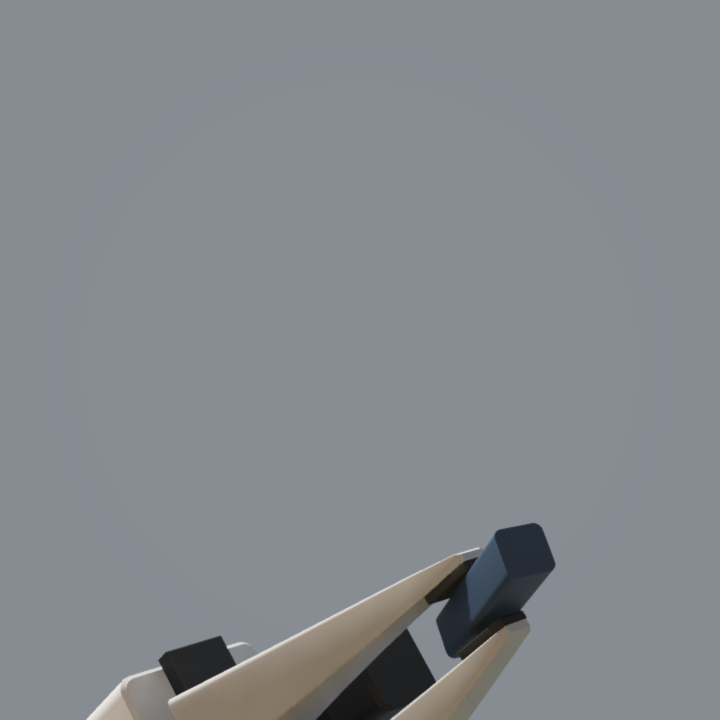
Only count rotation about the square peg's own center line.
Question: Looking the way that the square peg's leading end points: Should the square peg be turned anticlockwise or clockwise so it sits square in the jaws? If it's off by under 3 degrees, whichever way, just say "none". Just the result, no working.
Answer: clockwise
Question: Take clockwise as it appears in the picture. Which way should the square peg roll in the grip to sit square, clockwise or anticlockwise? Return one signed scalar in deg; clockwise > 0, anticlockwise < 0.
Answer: -14
